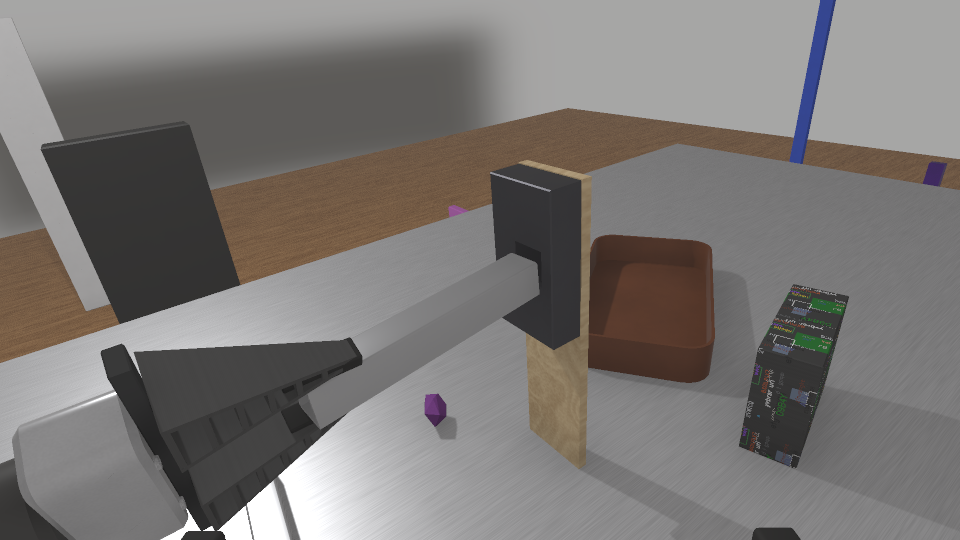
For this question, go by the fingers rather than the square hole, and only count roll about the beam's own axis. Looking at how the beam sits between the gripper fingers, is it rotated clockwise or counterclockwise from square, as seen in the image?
Counterclockwise
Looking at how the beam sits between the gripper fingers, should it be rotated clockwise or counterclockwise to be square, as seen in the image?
Clockwise
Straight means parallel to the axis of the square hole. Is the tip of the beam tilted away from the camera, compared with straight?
Yes
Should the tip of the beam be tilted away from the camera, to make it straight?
No
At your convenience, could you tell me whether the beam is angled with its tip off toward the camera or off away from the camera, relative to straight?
Away
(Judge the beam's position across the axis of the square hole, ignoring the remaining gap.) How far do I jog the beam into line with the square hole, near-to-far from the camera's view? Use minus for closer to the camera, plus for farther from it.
-1.5 mm
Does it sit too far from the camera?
Yes.
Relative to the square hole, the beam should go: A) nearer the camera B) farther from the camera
A
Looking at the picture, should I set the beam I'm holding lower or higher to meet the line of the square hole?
higher
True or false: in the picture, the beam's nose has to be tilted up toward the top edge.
False
